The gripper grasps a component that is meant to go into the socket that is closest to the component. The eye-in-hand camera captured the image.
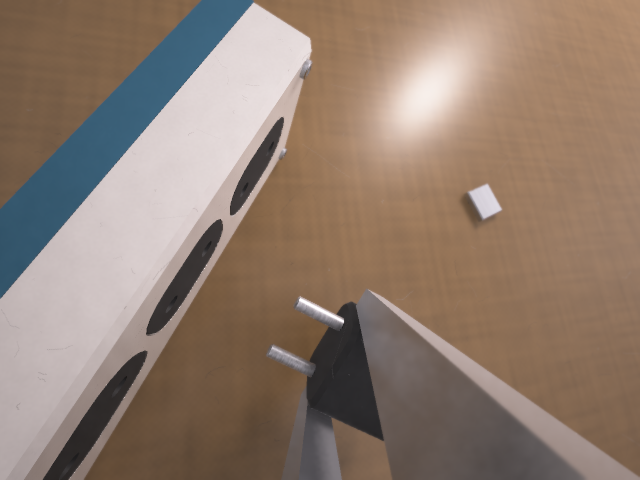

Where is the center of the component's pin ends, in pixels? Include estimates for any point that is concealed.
(281, 326)
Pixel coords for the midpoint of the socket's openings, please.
(189, 275)
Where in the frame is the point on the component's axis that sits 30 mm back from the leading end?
(361, 365)
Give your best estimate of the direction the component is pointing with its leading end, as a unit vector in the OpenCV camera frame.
[-0.87, -0.47, -0.12]
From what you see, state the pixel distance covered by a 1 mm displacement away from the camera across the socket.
0.7
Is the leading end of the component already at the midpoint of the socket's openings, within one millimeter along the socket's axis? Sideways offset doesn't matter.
no
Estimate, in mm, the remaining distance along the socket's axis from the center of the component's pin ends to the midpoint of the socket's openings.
32.6 mm
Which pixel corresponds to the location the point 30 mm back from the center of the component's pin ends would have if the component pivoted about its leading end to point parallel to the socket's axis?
(361, 365)
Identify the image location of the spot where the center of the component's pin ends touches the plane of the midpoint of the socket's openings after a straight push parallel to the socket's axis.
(188, 280)
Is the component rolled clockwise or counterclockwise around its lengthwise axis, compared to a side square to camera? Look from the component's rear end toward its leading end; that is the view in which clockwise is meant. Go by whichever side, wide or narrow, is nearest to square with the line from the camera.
counterclockwise
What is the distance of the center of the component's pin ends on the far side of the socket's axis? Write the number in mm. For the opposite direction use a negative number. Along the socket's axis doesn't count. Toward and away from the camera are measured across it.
+1.8
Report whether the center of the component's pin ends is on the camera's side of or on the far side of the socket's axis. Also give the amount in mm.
far side, 1.8 mm
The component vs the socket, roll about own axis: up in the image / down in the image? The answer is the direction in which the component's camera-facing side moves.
down
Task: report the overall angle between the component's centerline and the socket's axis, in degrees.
0°
